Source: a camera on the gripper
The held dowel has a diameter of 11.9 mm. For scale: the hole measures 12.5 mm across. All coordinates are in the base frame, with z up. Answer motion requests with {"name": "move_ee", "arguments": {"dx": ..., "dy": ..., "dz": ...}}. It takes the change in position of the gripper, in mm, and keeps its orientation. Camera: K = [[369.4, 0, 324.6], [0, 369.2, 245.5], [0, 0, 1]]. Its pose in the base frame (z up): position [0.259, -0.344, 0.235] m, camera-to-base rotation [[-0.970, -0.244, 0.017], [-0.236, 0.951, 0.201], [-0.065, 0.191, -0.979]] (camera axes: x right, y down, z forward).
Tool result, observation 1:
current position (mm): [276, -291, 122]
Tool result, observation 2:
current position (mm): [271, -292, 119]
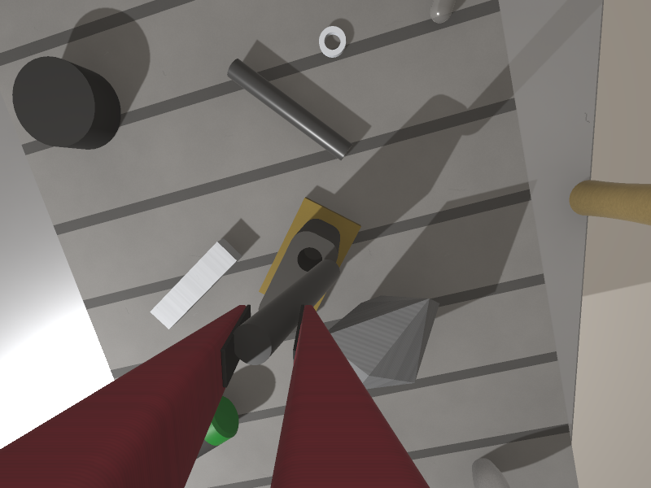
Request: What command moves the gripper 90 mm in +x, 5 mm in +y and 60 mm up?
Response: {"name": "move_ee", "arguments": {"dx": 90, "dy": 5, "dz": 60}}
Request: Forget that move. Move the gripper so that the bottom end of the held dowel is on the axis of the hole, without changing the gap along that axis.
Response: {"name": "move_ee", "arguments": {"dx": 10, "dy": -2, "dz": 0}}
